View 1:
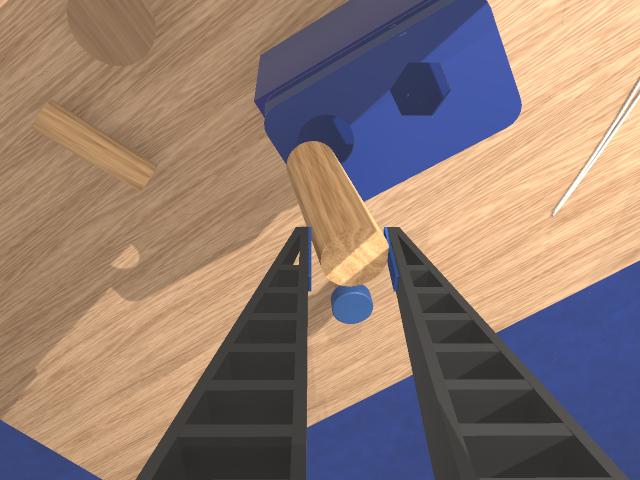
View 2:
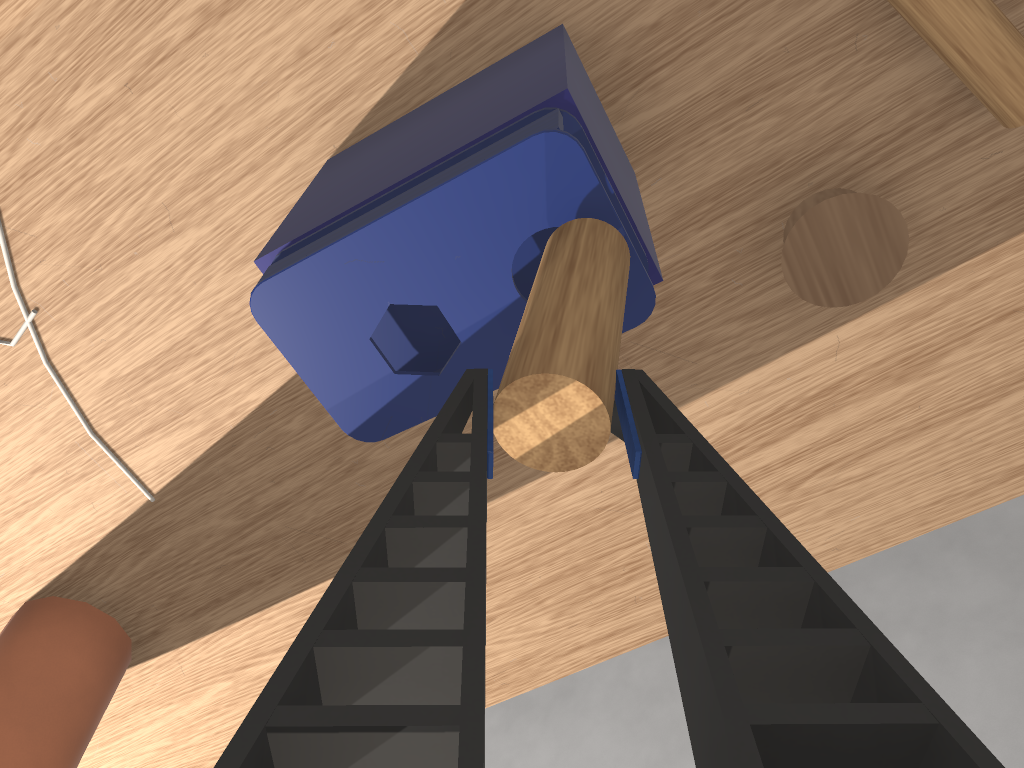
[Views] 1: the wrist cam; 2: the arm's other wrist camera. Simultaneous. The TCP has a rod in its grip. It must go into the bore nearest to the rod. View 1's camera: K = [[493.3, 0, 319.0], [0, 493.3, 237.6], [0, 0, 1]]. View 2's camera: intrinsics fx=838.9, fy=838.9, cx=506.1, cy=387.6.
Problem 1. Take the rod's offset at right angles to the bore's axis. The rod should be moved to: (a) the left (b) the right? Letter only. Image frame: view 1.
b
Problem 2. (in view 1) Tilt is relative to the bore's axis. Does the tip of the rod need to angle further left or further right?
Further right
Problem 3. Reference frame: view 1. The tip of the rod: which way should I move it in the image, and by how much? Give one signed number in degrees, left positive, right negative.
-7°
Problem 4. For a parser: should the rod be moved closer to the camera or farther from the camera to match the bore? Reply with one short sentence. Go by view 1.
It should be moved closer to the camera.
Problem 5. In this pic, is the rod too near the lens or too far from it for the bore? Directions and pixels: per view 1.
Too far
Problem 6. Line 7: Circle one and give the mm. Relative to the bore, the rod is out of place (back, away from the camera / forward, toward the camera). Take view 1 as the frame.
Back, away from the camera, 6.5 mm
